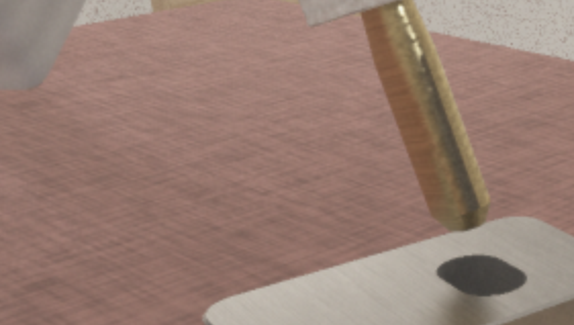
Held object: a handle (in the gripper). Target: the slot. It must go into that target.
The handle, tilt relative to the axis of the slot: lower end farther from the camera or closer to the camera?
Closer
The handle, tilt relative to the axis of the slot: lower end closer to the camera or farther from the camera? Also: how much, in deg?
Closer, 10 degrees
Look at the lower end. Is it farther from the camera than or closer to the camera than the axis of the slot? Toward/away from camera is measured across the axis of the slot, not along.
Farther
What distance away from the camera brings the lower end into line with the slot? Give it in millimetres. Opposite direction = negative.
-6.0
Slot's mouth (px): (481, 274)
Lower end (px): (467, 226)
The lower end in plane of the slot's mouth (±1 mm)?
No
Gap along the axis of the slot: 8.1 mm
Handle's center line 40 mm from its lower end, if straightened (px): (453, 31)
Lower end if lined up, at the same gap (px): (478, 236)
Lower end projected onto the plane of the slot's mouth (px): (470, 263)
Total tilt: 19 degrees
